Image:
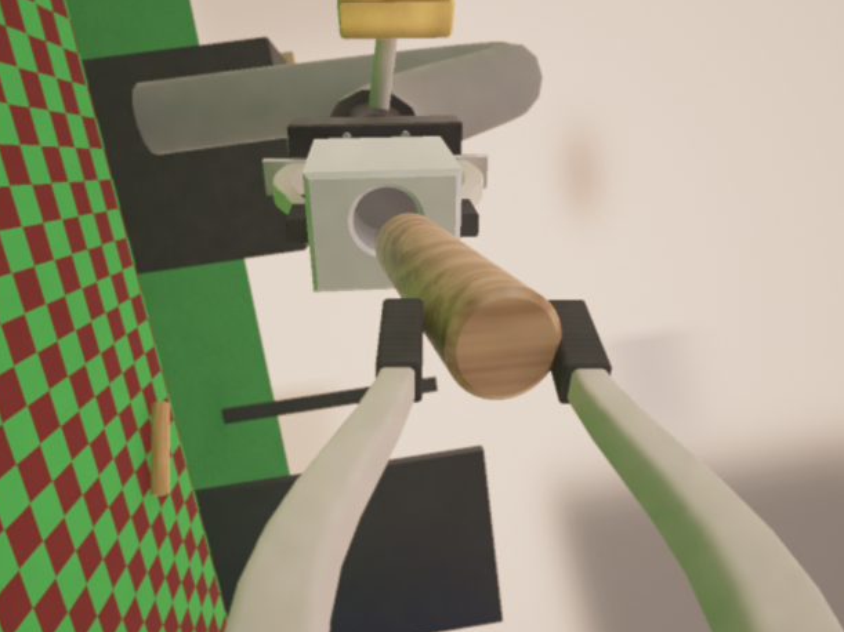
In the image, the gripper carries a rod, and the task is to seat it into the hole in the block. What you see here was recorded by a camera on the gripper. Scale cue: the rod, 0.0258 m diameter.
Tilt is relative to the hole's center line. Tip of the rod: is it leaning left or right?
Left.
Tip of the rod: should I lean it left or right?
Right.
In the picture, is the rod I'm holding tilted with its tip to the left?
Yes
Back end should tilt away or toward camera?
away
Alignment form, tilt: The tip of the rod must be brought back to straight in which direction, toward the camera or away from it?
The tip must be brought back 7° toward the camera.
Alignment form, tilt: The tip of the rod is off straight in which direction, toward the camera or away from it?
The tip is off straight by 7° away from the camera.
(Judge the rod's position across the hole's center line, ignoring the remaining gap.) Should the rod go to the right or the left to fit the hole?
It should go to the left.
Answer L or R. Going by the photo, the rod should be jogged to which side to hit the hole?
L
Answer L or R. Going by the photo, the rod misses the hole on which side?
R
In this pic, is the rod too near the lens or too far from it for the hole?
Too far
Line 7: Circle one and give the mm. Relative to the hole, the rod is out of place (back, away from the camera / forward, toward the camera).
Back, away from the camera, 2 mm
